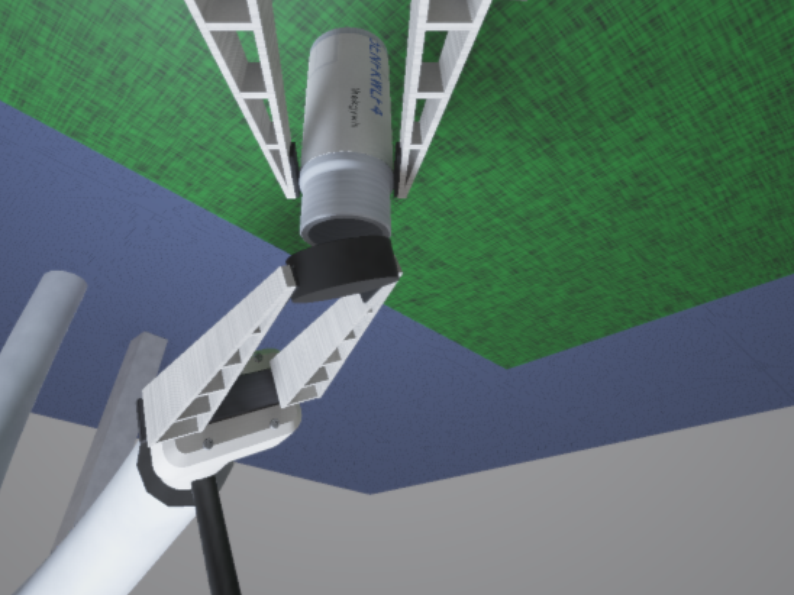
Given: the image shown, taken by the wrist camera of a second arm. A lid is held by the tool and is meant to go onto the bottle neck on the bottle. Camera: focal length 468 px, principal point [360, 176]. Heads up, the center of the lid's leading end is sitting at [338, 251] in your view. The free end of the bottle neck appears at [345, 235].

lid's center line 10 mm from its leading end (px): [344, 279]
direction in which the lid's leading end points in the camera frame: [-0.21, -0.92, 0.33]
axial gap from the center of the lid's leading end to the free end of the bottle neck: 6.1 mm
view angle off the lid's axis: 79.1°
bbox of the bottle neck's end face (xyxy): [301, 215, 389, 252]
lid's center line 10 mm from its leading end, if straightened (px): [337, 278]
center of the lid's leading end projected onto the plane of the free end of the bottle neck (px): [339, 235]

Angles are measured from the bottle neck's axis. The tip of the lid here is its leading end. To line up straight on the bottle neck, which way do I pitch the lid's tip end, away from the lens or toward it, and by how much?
Away from the lens, 12.4°

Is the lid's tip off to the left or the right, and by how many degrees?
The left, 12.6°
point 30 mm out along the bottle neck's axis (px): [344, 320]
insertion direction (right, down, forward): [0.00, -0.84, 0.54]
